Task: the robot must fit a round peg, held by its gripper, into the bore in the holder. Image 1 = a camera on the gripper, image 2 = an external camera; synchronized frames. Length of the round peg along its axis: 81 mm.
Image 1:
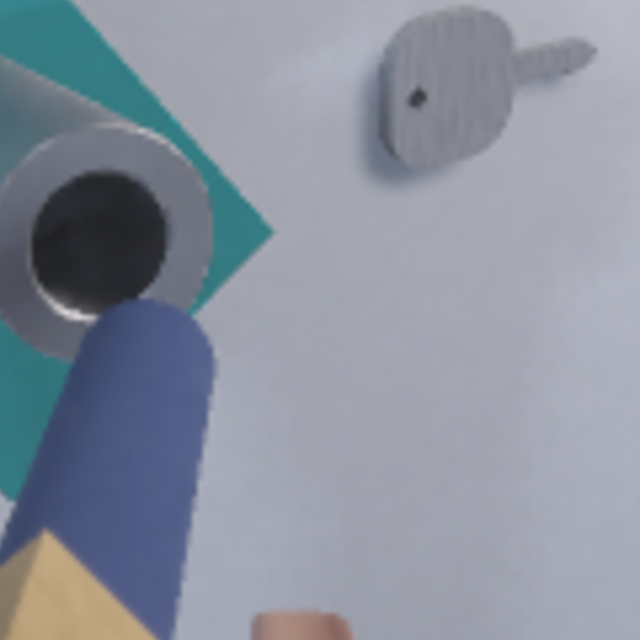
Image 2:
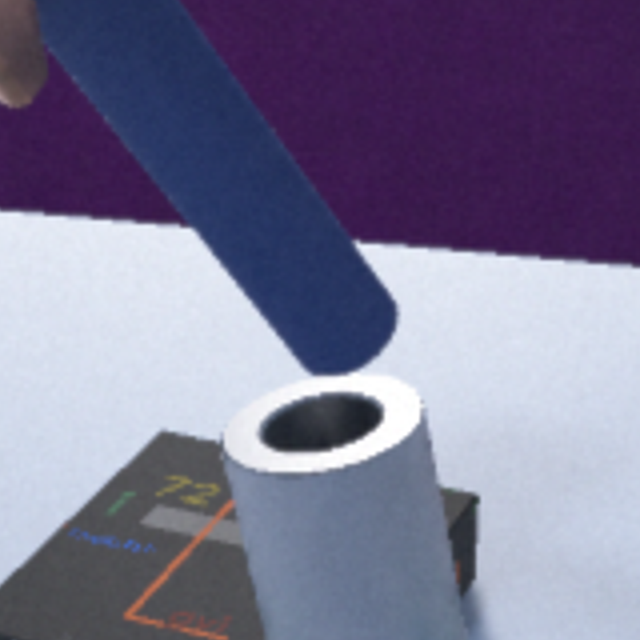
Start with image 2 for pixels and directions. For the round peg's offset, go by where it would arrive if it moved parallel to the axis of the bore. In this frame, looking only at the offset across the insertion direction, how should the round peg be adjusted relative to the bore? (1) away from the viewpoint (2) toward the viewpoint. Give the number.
1
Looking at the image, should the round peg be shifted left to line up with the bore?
Yes
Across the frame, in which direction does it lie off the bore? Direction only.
right
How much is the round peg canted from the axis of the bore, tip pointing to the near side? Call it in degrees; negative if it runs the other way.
-18
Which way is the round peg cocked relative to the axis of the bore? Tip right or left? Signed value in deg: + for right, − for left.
+20
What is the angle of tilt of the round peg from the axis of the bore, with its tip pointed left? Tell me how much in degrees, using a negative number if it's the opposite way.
-20
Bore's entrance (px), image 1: (102, 246)
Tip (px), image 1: (146, 365)
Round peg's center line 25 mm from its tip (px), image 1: (116, 471)
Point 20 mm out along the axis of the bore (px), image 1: (183, 304)
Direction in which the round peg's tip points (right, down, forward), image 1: [-0.01, -0.22, 0.98]
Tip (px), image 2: (347, 332)
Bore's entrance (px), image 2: (321, 421)
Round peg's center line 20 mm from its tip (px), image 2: (257, 212)
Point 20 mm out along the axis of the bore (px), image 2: (288, 261)
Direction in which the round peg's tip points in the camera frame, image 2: [0.45, 0.54, 0.71]
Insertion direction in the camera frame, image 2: [0.17, 0.85, 0.51]
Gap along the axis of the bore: 13 mm
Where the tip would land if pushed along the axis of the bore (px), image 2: (368, 437)
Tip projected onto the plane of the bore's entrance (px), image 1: (96, 323)
